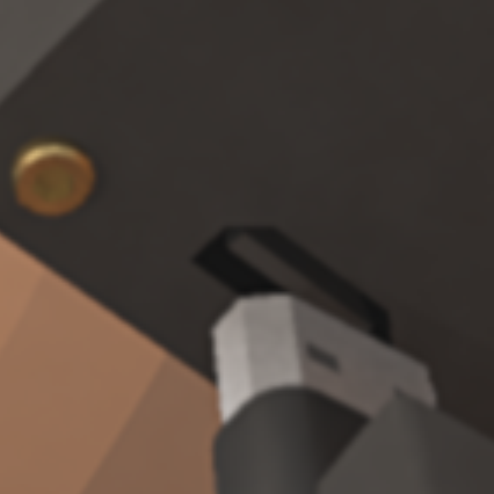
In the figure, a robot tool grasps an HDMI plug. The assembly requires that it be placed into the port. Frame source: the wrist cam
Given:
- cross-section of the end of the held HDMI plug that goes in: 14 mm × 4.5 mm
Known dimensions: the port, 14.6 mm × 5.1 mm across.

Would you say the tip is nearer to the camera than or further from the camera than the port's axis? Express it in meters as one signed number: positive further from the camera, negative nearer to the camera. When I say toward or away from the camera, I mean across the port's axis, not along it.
-0.0005
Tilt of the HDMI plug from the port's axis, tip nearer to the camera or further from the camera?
nearer
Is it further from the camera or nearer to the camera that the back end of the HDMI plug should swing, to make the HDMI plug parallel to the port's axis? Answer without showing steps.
nearer
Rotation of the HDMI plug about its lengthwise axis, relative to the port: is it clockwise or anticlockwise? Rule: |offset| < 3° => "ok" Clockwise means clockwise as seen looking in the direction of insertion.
anticlockwise
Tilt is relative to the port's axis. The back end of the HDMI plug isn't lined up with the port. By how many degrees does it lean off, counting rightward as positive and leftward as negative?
-5°
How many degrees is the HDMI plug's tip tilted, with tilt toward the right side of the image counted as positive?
5°
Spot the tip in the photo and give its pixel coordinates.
(334, 352)
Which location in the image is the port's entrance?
(303, 296)
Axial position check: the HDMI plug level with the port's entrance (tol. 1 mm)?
no
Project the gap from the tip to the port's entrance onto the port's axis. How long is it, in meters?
0.0064 m
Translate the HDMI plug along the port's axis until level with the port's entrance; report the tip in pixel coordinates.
(313, 285)
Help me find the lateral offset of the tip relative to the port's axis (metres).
0.0010 m
